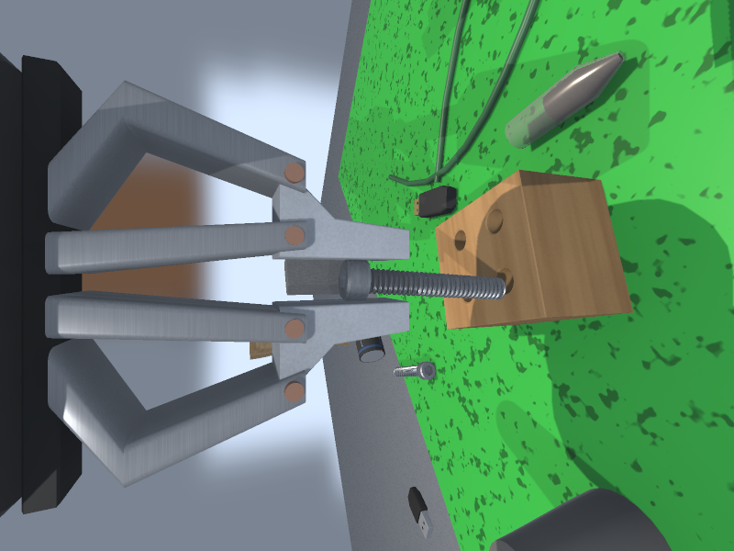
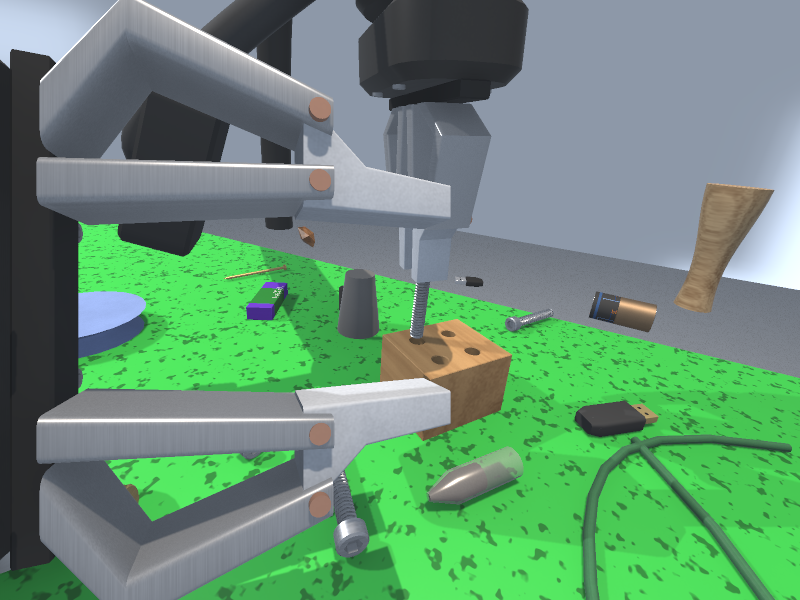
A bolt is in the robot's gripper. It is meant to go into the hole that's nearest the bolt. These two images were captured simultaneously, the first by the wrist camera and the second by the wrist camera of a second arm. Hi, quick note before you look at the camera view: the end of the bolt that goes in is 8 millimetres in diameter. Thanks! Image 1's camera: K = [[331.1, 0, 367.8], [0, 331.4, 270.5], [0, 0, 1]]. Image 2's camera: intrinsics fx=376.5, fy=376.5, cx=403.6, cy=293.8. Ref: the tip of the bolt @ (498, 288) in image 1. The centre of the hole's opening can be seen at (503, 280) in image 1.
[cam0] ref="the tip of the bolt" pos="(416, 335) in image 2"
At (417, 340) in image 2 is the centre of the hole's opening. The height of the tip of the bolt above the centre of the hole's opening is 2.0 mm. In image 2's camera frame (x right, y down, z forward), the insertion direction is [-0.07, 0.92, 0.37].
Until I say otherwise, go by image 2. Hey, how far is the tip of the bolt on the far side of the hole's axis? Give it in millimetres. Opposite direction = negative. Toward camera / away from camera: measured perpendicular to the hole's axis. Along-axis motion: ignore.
+3

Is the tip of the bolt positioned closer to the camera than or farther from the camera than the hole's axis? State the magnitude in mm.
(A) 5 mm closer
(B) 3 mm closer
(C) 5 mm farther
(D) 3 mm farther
D

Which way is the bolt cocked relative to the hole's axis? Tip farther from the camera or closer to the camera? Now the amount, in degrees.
Farther, 3 deg

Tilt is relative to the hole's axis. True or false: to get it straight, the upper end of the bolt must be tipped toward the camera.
False
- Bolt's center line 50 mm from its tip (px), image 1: (363, 280)
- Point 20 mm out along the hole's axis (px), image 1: (454, 281)
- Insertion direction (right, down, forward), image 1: [0.95, 0.00, 0.32]
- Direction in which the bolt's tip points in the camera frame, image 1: [0.94, 0.07, 0.32]
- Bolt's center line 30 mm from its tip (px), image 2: (422, 288)
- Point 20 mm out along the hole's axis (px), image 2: (420, 308)
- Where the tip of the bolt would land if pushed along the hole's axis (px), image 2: (416, 338)
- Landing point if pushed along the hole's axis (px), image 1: (503, 288)
